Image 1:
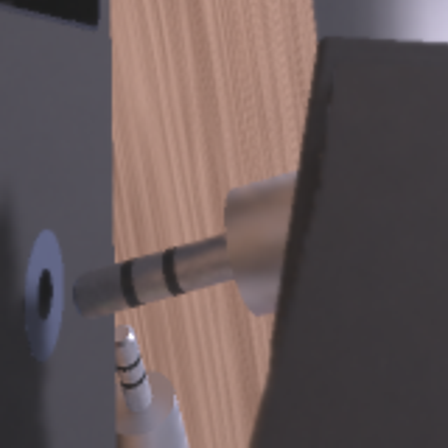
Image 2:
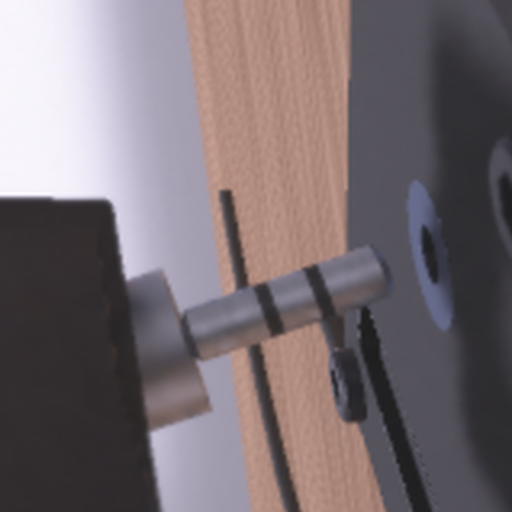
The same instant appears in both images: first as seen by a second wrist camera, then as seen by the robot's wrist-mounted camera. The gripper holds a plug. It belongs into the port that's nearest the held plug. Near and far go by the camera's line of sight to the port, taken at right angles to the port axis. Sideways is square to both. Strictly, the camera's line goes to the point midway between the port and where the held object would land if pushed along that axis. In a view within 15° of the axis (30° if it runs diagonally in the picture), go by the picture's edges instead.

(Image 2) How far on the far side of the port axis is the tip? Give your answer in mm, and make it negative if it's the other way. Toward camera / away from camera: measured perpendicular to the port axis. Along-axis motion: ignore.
-0.9
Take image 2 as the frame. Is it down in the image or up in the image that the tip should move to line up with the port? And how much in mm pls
0.6 mm up
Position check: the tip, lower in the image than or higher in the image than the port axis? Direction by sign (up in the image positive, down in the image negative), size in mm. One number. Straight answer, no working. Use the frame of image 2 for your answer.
-0.6
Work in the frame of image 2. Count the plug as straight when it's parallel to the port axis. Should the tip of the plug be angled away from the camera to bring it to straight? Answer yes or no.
yes
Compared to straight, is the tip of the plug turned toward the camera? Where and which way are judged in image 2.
Yes
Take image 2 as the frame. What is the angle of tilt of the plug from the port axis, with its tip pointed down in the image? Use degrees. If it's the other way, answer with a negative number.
-11.8
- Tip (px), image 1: (79, 297)
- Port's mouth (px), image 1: (44, 294)
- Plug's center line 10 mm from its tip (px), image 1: (198, 264)
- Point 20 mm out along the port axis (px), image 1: (292, 278)
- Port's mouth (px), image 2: (429, 254)
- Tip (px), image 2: (386, 268)
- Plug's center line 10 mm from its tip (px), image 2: (243, 318)
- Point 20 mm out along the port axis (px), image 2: (130, 290)
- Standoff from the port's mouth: 3.1 mm
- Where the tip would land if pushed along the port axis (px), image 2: (434, 262)
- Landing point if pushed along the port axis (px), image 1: (40, 300)
